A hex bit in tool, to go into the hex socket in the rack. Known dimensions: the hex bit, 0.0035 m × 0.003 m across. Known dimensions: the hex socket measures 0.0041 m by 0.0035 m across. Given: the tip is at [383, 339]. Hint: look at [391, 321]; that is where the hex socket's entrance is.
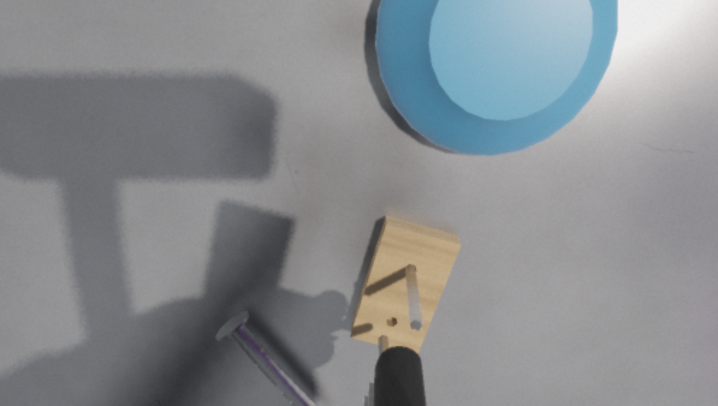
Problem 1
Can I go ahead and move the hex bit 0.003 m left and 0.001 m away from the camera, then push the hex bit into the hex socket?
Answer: No. That move goes the wrong way. Tilt the hex bit's tail end 3° left and 7° away from the camera, pivoting on its tip. Shift the hex bit 0.003 m right and 0.001 m away from the camera. Then guide it straight in.
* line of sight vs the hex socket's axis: 32°
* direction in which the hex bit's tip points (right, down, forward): [-0.02, -0.27, 0.96]
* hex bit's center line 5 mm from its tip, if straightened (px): [383, 349]
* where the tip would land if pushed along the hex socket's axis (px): [383, 319]
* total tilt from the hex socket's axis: 8°
